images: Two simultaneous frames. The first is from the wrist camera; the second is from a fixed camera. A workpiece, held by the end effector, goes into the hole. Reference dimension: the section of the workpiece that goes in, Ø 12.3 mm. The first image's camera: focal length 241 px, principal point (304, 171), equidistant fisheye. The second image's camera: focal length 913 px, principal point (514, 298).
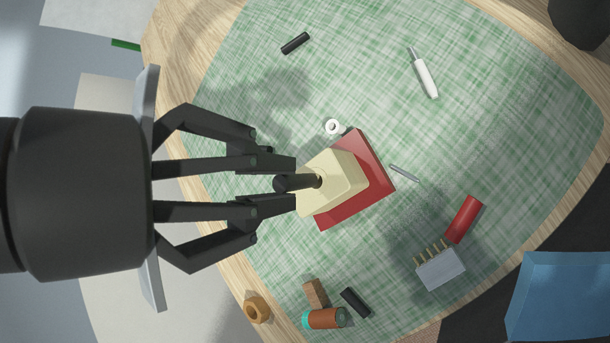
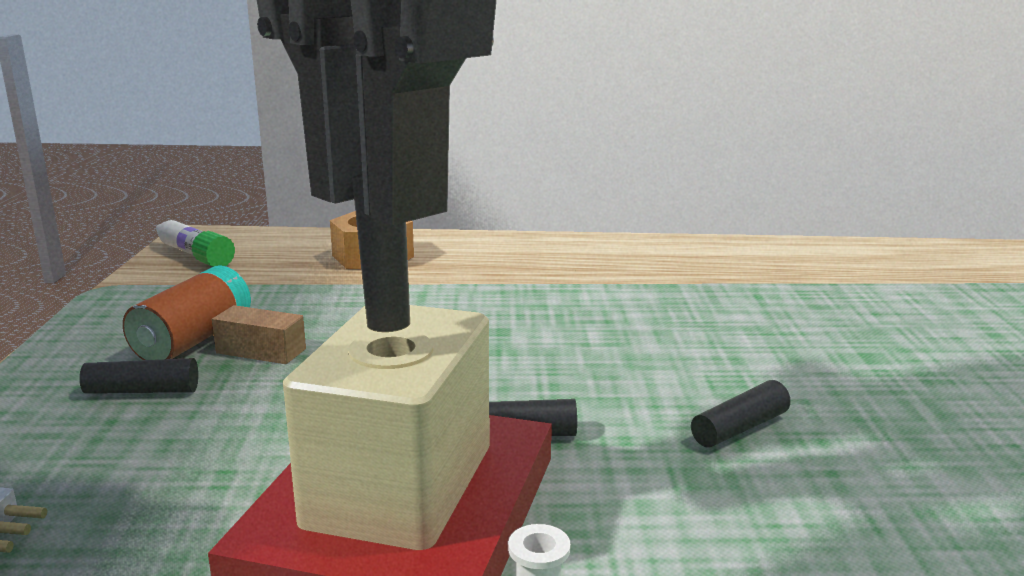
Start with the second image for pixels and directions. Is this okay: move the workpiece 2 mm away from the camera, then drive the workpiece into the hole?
Yes. It's already straight, so go ahead.
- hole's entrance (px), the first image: (315, 181)
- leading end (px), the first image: (311, 180)
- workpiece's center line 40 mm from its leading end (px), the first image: (279, 184)
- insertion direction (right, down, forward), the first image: [0.58, 0.00, 0.82]
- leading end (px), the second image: (388, 324)
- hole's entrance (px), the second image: (391, 346)
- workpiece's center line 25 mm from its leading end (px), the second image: (382, 234)
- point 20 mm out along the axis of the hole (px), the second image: (387, 278)
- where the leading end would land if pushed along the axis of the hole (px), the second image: (390, 349)
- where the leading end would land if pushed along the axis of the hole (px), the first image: (316, 179)
